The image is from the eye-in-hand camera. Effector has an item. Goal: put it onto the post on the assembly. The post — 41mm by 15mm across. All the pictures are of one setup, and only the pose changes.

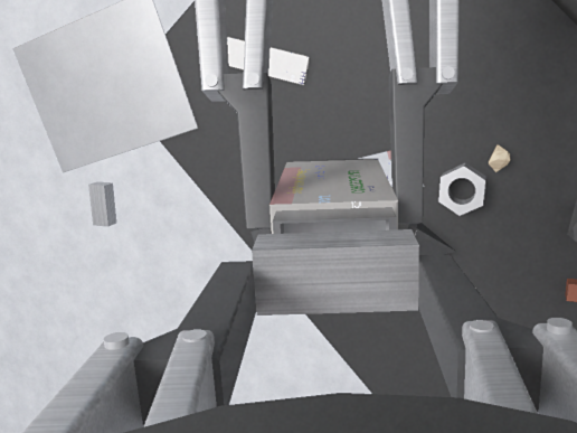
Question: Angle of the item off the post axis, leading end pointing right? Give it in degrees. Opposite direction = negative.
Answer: 0.0
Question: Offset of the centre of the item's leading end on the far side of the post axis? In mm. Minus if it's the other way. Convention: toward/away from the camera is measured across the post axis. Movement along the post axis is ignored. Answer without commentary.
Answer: 0
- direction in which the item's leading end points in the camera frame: [-0.01, -0.30, 0.95]

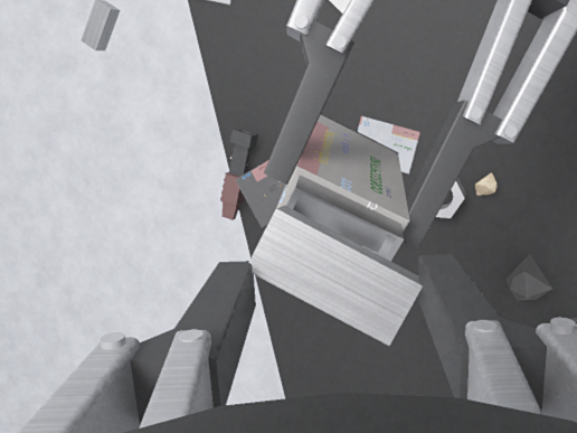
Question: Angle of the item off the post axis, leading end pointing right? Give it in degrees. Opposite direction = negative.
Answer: +2.6
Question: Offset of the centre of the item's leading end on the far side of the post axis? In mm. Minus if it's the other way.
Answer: 0
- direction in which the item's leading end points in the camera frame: [0.06, -0.12, 0.99]

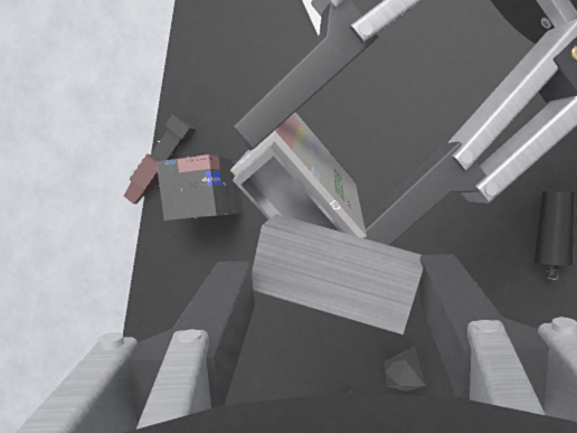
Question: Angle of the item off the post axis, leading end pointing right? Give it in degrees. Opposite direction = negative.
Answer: +9.8
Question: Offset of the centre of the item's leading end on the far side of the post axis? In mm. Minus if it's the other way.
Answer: +13
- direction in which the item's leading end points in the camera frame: [0.15, -0.25, 0.96]

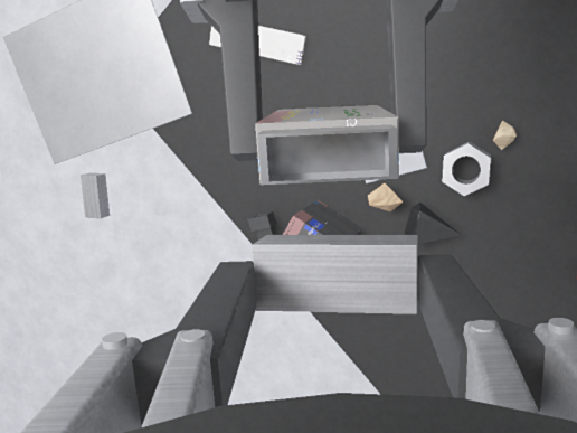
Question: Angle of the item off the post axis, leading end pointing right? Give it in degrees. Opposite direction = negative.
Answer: +9.1
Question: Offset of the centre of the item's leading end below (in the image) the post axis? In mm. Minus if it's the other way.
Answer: +32
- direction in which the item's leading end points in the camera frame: [0.15, -0.19, 0.97]
